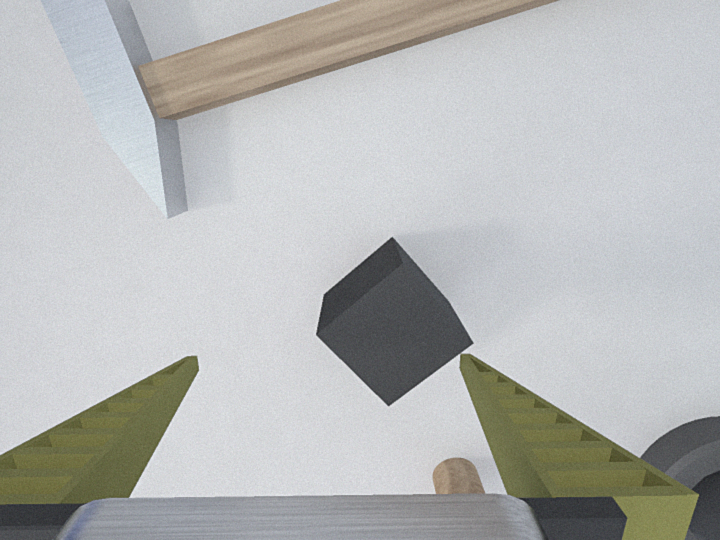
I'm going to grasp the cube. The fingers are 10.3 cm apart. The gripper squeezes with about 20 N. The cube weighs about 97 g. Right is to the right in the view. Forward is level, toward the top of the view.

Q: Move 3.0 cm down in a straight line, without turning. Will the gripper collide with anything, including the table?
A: Yes.
